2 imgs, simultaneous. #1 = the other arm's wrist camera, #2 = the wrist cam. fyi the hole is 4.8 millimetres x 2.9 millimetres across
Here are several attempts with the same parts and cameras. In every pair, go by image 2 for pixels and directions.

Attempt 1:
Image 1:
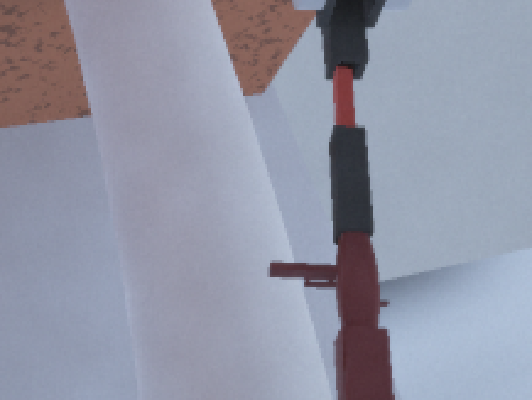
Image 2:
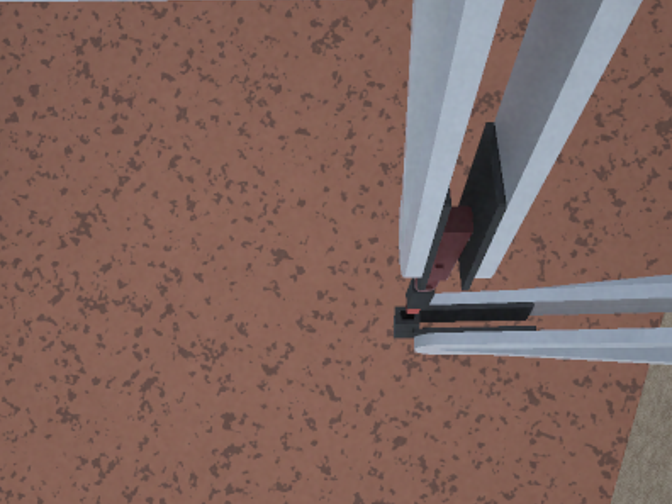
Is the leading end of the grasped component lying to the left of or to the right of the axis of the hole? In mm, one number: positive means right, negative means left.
1.4
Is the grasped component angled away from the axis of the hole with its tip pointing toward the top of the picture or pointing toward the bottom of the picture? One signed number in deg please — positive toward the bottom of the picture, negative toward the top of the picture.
2
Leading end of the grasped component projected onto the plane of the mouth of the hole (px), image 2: [411, 311]
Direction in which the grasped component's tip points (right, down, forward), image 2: [0.04, 0.37, 0.93]
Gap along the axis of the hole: 1.5 mm

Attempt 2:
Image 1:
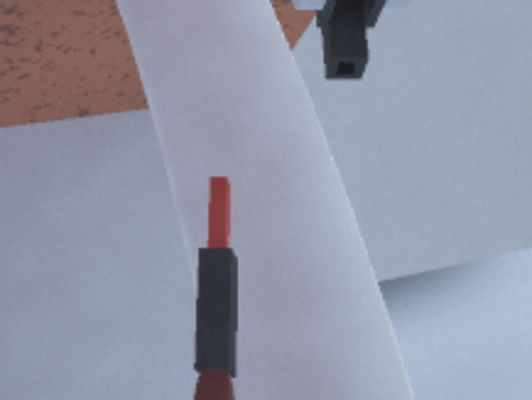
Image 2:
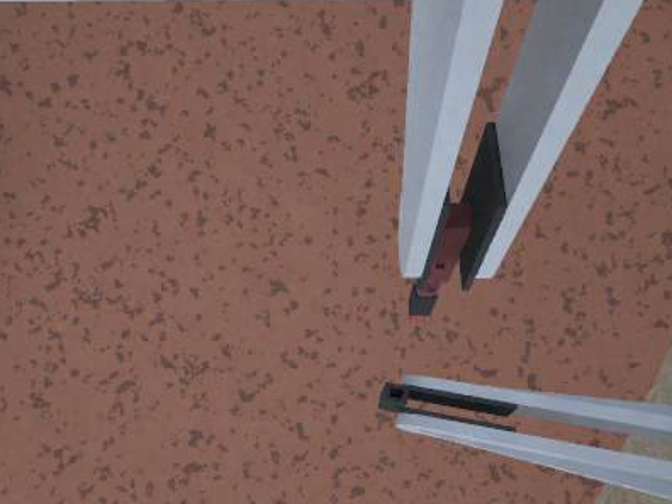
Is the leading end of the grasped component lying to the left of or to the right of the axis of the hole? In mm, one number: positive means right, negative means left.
4.9
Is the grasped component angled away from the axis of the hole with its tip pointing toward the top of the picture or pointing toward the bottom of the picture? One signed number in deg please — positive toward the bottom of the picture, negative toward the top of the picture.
3
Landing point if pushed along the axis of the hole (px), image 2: [408, 333]
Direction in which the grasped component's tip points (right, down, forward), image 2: [0.05, 0.42, 0.91]
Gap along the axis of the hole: 18.5 mm
